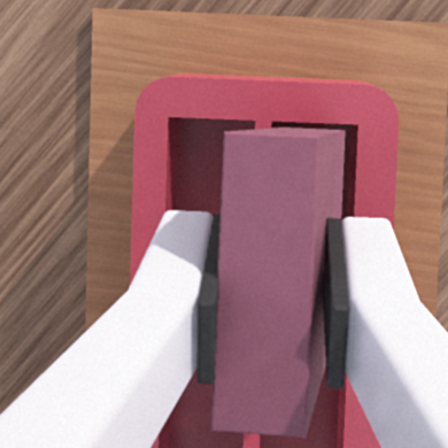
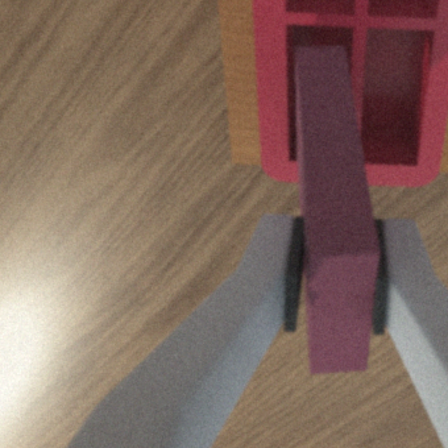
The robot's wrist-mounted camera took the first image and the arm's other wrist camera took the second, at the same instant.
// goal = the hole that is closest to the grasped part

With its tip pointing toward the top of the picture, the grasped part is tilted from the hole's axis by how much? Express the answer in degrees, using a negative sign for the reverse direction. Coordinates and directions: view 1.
-4

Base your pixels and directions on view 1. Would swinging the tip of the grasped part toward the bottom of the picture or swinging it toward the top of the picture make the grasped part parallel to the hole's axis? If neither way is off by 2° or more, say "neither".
up

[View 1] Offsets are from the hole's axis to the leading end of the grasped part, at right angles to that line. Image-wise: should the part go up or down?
Down

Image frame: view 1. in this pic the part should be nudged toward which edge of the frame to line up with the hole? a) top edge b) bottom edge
b

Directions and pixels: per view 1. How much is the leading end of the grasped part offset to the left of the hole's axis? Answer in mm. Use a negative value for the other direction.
+0.2

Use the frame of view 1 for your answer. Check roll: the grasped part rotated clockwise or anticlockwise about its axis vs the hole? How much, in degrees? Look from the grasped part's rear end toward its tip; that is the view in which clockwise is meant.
0°

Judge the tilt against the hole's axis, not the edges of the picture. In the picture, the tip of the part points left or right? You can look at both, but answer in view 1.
right

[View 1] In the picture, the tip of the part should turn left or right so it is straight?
left
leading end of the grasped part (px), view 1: [309, 226]
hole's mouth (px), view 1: [310, 231]
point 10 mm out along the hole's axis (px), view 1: [311, 240]
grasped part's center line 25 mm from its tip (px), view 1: [298, 241]
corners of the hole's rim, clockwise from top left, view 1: [271, 121], [358, 124], [348, 339], [263, 336]
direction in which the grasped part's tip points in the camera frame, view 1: [0.09, -0.01, 1.00]
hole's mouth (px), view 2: [319, 98]
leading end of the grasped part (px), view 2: [319, 107]
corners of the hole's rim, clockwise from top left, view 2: [285, 24], [354, 27], [347, 163], [288, 161]
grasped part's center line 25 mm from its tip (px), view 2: [325, 166]
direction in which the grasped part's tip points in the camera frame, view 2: [-0.10, -0.66, 0.74]
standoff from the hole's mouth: 2.2 mm
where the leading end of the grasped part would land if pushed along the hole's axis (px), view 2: [319, 103]
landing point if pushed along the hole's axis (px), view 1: [309, 224]
